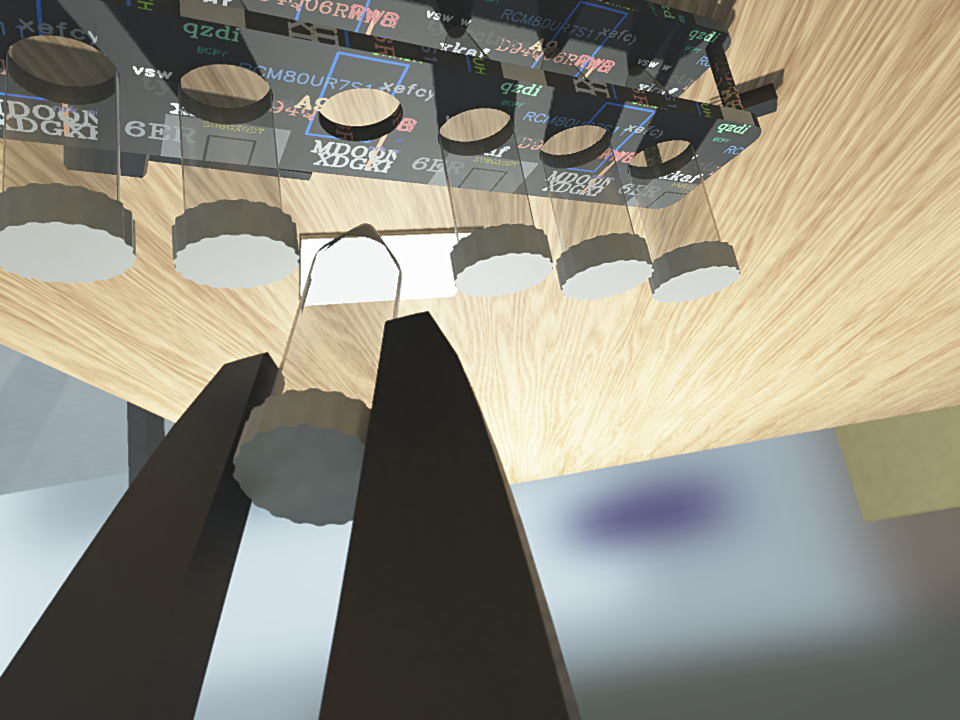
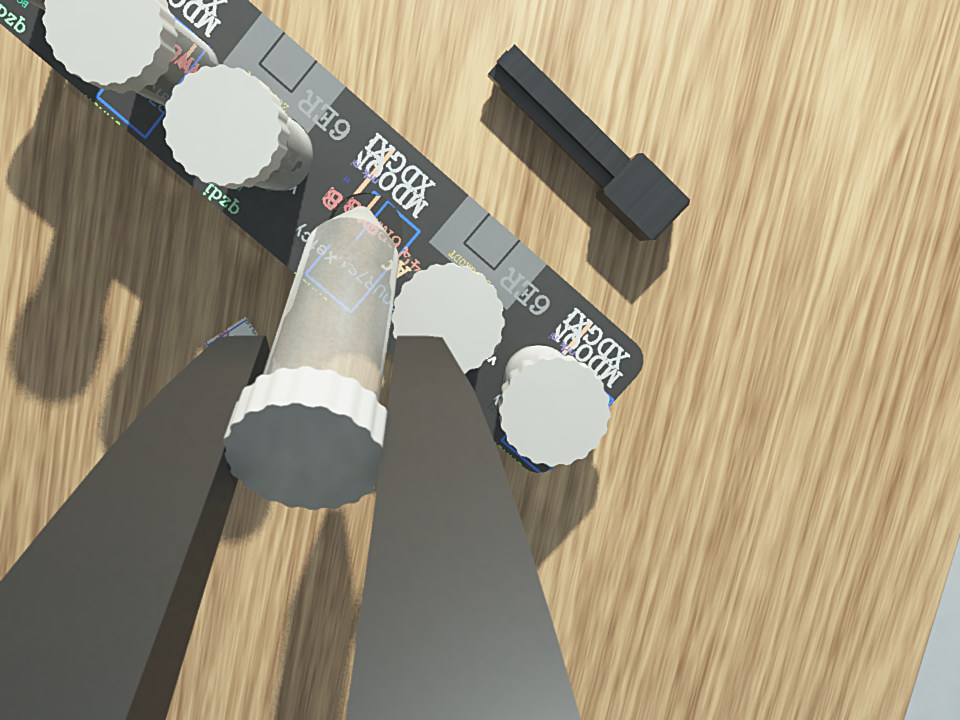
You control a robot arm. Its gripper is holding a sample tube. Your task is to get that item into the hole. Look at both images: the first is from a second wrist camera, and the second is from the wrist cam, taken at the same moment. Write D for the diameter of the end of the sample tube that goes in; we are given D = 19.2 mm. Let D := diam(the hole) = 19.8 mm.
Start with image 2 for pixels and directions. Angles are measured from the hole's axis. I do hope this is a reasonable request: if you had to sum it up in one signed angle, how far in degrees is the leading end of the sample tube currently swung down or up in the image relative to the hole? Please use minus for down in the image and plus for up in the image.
+33°

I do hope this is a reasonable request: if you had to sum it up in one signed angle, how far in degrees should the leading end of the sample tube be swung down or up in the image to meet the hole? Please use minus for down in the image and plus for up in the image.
-33°

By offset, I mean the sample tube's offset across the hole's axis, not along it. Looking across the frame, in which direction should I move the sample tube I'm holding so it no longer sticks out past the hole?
To the left.

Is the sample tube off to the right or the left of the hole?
It's off to the right.

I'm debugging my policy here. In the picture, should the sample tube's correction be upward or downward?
Downward

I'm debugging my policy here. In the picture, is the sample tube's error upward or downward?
Upward
